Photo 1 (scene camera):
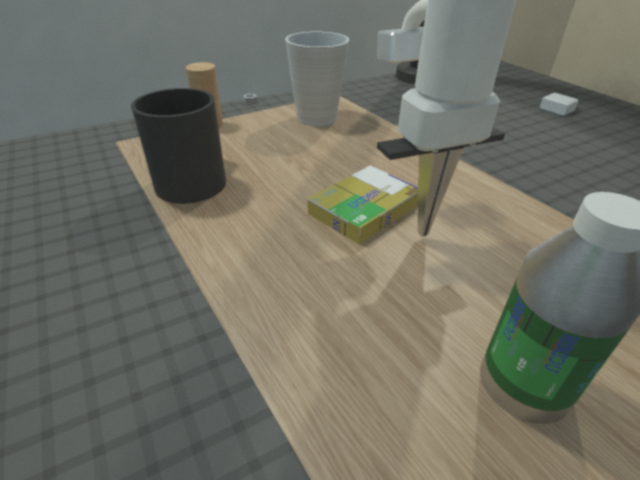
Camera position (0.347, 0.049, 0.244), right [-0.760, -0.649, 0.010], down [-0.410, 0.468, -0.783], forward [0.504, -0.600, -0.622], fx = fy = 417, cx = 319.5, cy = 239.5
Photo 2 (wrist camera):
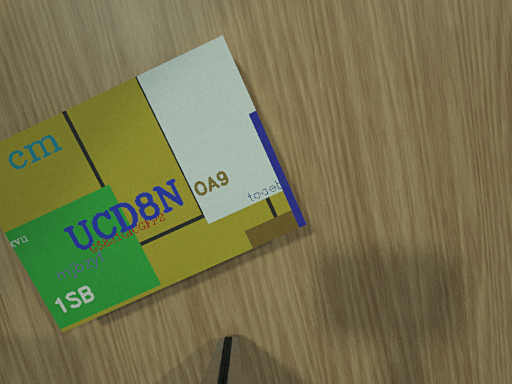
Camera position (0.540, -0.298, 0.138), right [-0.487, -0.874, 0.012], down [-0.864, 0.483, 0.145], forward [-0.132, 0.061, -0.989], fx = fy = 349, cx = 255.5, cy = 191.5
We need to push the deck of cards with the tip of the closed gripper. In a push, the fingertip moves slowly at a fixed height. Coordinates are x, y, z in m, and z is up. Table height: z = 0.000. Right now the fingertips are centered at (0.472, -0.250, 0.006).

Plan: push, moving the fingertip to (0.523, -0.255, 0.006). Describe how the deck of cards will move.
It slides along with almost no turn.
